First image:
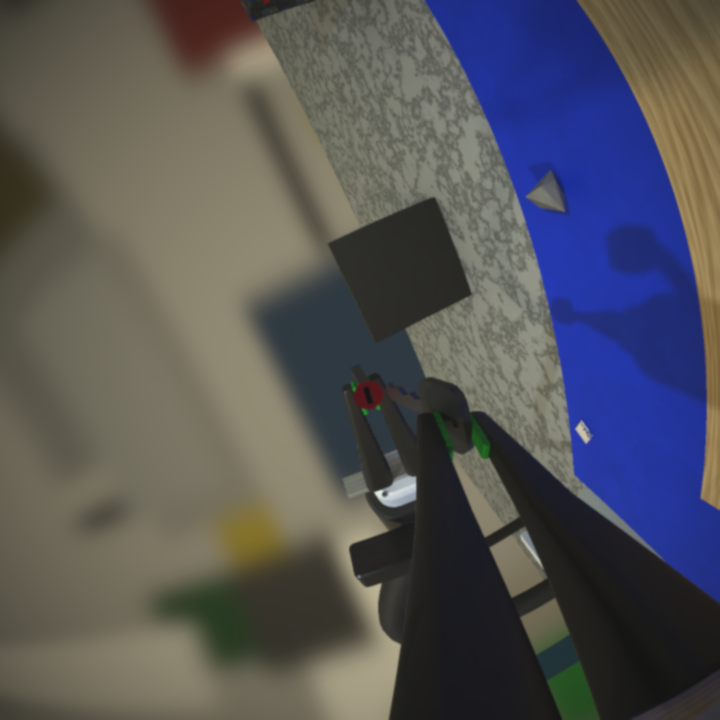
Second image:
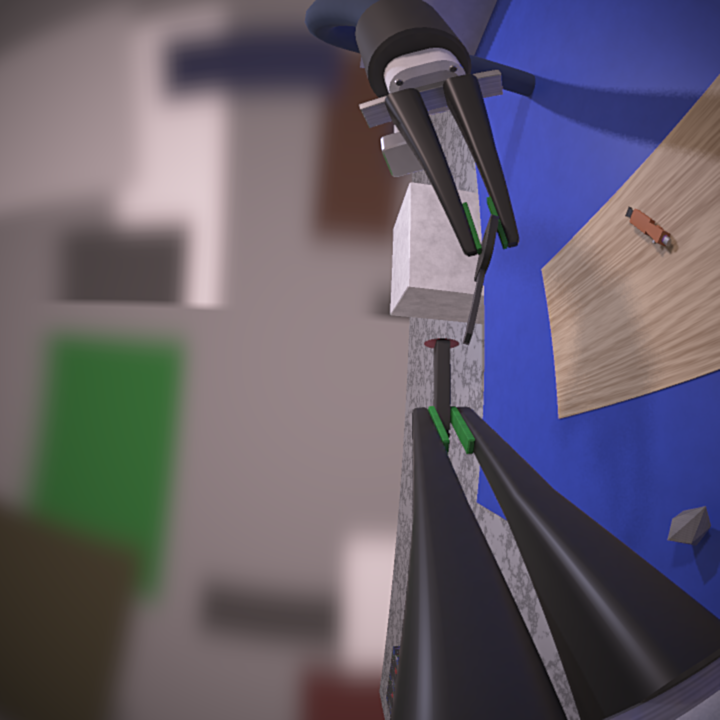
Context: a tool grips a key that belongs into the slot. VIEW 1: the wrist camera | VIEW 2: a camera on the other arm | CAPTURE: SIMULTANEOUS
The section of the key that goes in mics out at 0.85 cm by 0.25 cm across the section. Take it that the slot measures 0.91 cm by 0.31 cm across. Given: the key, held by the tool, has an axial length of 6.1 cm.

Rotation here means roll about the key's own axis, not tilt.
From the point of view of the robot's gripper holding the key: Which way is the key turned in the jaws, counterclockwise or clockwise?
counterclockwise
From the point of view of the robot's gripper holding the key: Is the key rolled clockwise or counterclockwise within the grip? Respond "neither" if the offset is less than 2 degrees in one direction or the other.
counterclockwise
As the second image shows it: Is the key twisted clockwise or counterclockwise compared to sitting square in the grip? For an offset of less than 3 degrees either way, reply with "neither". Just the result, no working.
clockwise
